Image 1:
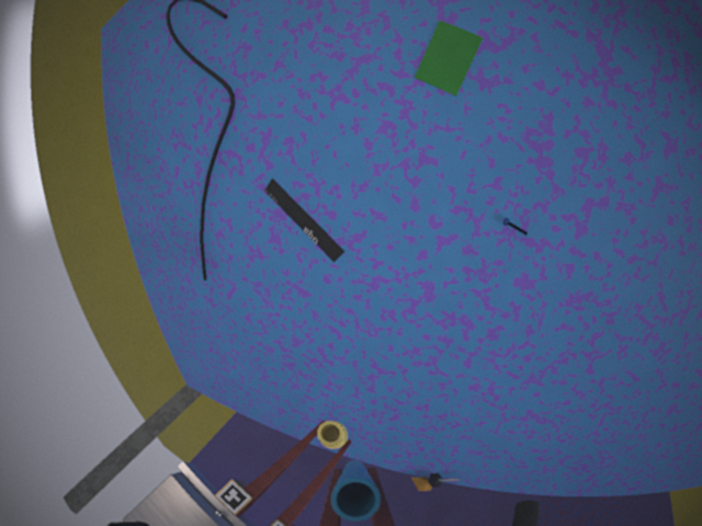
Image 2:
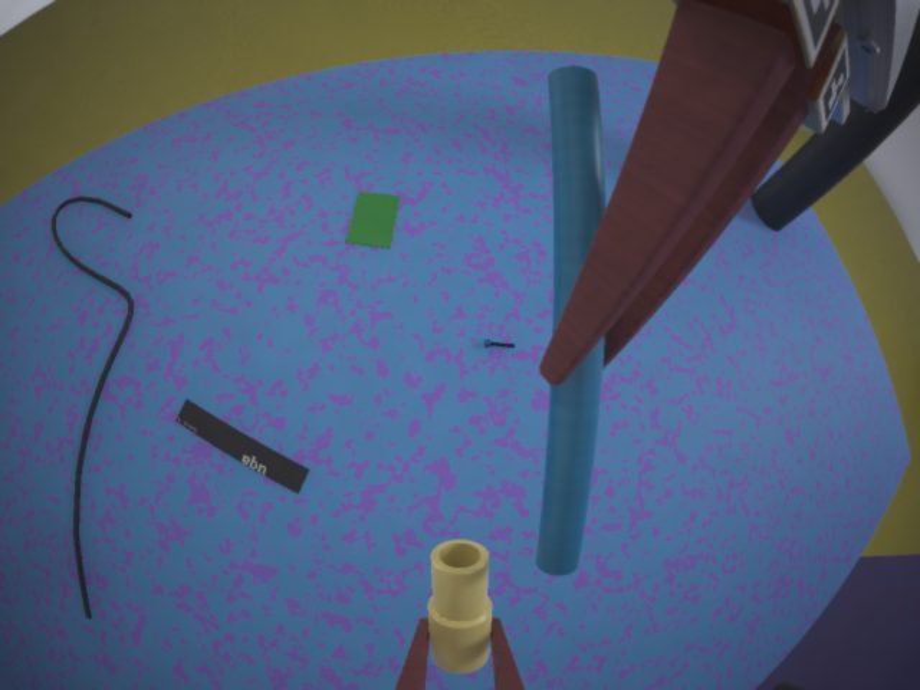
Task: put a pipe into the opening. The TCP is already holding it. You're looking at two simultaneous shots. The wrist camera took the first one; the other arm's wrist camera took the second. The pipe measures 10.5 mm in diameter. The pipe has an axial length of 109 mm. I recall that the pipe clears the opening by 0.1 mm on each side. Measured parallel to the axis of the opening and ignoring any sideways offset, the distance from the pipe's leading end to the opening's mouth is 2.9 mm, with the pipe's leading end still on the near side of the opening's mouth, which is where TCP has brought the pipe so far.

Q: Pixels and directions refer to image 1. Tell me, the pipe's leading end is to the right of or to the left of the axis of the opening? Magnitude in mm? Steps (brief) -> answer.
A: Tip at (354, 469), opening at (330, 433)
Gap along the axis ≈ 2.9 mm
Pushed straight in, it lands at (354, 468)
Its miss has a component of 24.6 px to the right
Scale that way ≈ 1.82 px/mm
Offset = 24.6 / 1.82 = 13.5 mm
Answer: 13.5 mm right
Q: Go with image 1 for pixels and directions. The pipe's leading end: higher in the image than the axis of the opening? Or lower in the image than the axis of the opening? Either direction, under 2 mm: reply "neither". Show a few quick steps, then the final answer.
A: Tip at (354, 469), opening at (330, 433)
Gap along the axis ≈ 2.9 mm
Pushed straight in, it lands at (354, 468)
Its miss has a component of 35.2 px toward the bottom of the picture
Scale that way ≈ 1.71 px/mm
Offset = 35.2 / 1.71 = 20.6 mm
Answer: lower
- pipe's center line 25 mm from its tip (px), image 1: (354, 472)
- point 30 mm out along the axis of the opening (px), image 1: (325, 430)
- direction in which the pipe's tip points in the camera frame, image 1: [0.01, 0.56, 0.83]
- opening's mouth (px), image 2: (459, 555)
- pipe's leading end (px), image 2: (557, 562)
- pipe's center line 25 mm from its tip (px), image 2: (568, 472)
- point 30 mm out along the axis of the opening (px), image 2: (459, 450)
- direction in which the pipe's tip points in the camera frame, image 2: [0.00, 0.99, 0.15]
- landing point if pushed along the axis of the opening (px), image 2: (555, 571)
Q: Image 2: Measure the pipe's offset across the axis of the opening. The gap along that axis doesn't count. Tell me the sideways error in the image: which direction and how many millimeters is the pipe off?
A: Right, 24.2 mm
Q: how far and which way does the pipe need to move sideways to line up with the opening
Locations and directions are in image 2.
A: 24.2 mm left
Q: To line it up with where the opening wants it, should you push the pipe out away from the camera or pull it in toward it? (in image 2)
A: Push out
